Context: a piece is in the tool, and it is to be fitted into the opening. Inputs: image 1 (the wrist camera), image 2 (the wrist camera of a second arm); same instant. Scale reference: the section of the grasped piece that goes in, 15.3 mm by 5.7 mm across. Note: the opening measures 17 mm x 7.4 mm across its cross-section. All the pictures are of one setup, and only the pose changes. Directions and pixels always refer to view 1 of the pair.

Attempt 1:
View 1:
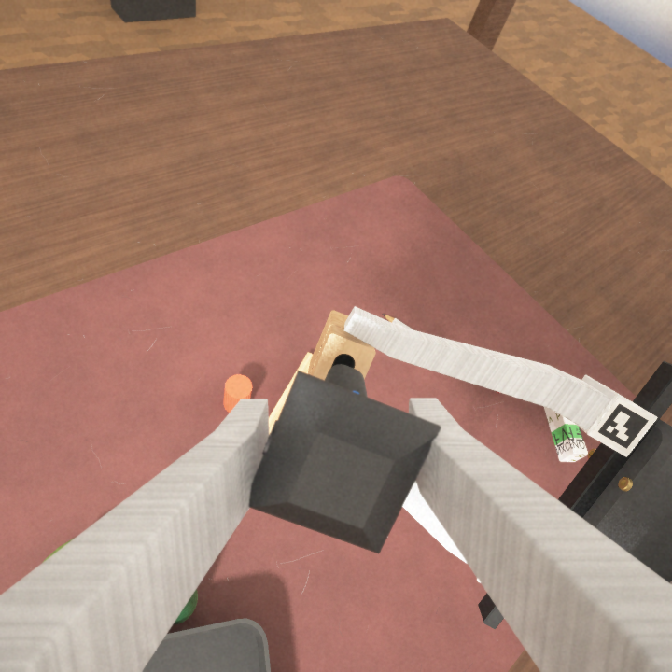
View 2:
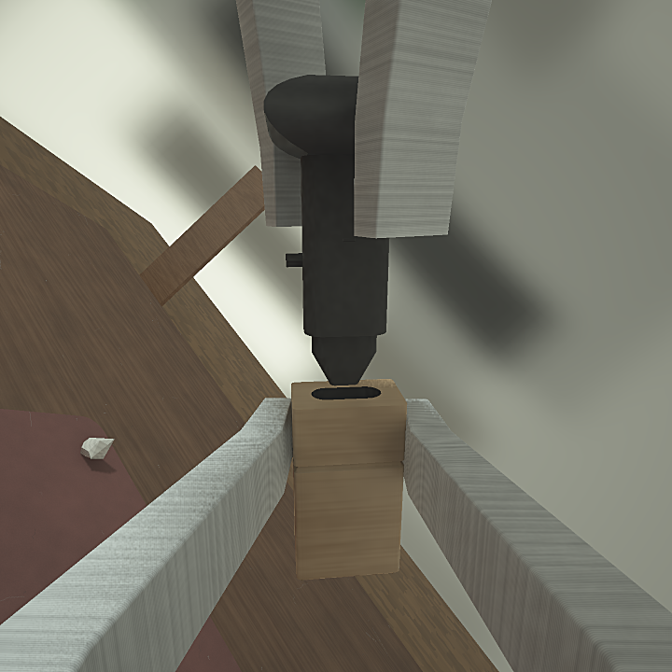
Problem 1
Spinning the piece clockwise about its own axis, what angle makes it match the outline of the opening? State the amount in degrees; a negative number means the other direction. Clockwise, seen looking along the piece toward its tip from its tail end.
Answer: 0
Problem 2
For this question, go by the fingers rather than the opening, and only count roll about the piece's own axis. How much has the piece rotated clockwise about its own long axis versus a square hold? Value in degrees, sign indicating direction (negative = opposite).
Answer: +23
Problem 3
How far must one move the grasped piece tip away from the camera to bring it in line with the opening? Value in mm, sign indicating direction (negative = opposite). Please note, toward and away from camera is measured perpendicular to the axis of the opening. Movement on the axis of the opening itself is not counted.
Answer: -1
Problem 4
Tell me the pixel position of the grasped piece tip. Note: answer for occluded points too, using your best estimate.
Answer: [338, 380]
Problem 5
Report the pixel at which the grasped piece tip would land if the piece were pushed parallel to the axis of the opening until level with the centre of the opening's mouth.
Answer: [338, 378]
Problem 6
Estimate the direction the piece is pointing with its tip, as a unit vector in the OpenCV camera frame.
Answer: [0.00, -0.22, 0.97]

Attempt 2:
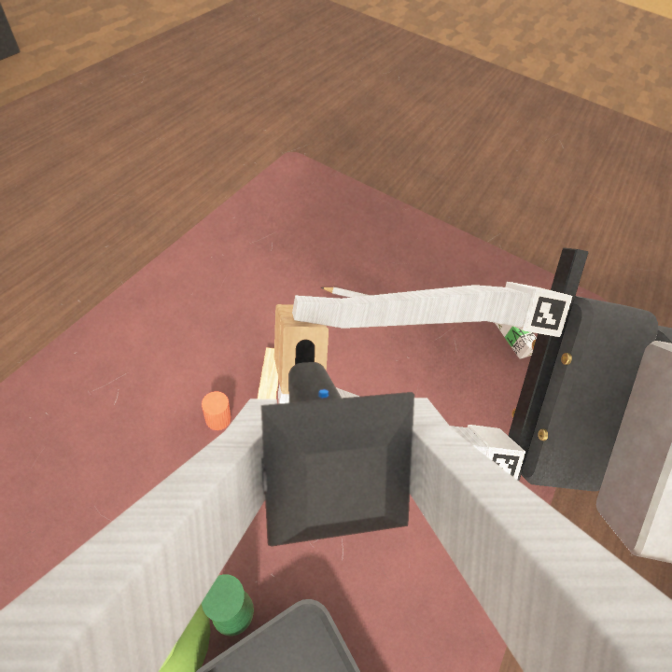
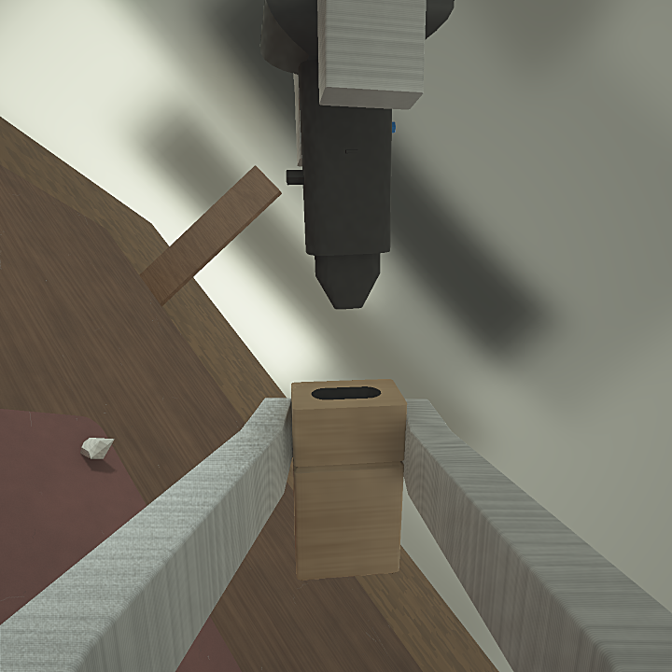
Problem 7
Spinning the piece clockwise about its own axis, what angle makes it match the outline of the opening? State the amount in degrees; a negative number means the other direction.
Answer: +4
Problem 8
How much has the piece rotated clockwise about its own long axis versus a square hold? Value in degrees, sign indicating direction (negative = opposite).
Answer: 0
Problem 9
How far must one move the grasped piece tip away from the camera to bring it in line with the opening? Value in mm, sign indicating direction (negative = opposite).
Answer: +2
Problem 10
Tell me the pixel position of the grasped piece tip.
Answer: [301, 376]
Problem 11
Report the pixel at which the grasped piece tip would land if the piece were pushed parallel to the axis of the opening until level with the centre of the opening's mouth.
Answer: [295, 359]
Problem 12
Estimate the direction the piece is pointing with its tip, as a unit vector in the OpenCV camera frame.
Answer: [-0.21, -0.27, 0.94]

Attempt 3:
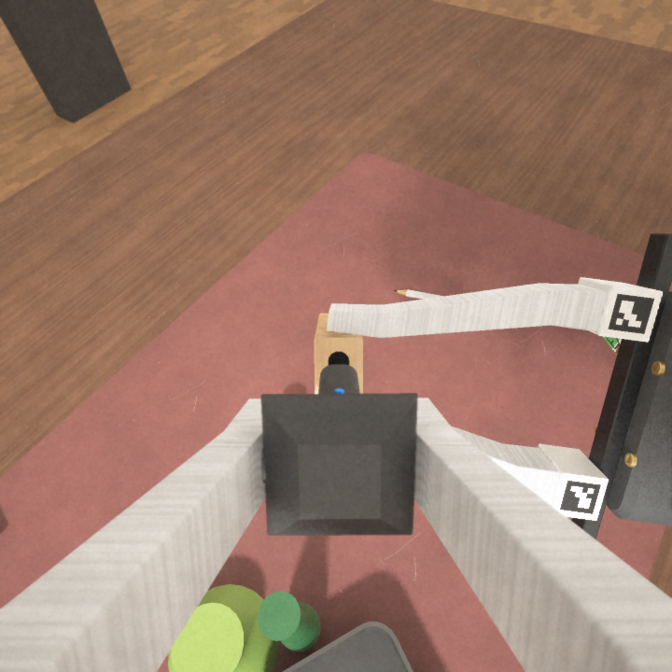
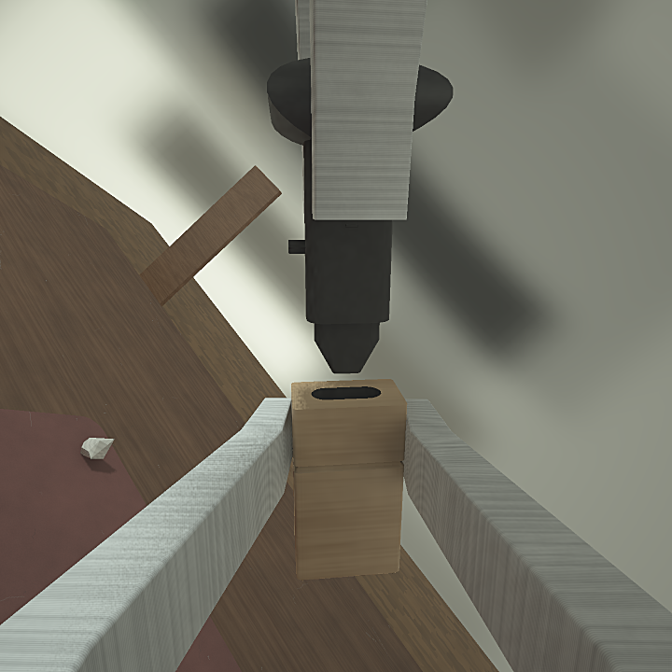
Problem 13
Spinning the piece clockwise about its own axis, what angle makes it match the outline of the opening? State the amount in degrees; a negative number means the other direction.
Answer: 0
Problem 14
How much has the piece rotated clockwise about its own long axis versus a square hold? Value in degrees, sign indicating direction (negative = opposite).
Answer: 0
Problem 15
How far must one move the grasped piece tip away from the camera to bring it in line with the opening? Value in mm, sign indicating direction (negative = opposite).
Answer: 0
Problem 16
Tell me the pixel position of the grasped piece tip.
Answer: [338, 379]
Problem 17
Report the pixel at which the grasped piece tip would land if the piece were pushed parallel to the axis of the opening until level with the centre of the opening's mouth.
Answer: [338, 374]
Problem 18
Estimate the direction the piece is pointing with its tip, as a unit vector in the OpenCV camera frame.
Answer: [0.00, -0.23, 0.97]

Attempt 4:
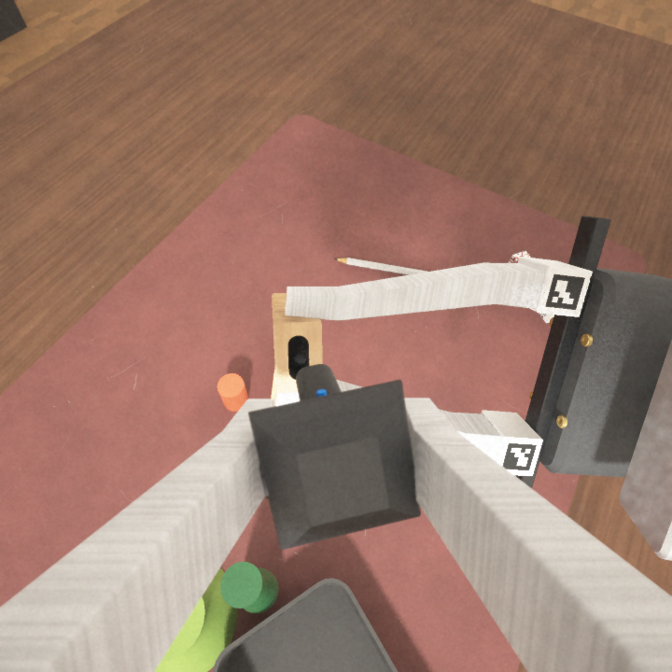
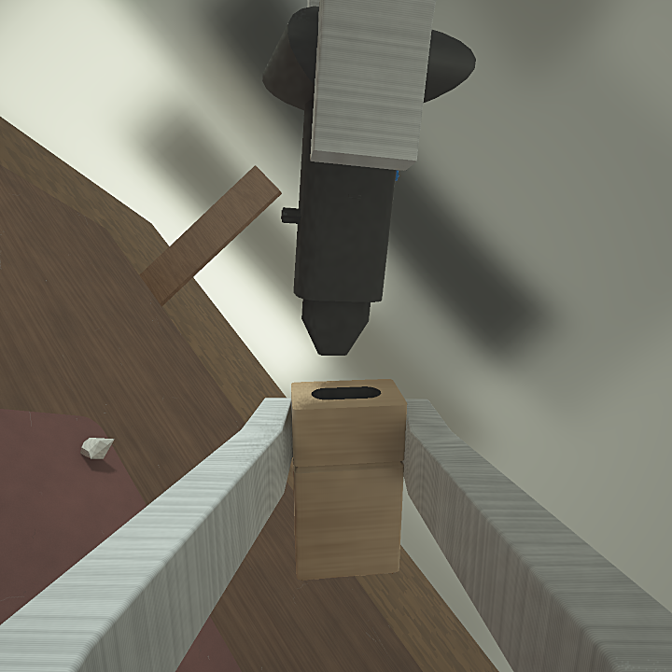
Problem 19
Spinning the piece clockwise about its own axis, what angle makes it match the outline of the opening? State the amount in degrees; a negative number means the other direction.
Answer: +9
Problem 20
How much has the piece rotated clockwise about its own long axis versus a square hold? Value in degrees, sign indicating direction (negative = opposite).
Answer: -9
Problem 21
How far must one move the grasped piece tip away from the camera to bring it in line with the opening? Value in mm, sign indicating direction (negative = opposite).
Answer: -4
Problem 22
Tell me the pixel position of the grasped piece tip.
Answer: [313, 380]
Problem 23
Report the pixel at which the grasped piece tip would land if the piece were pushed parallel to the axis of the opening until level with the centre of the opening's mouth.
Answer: [310, 367]
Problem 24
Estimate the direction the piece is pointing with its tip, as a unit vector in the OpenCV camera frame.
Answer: [-0.14, -0.23, 0.96]
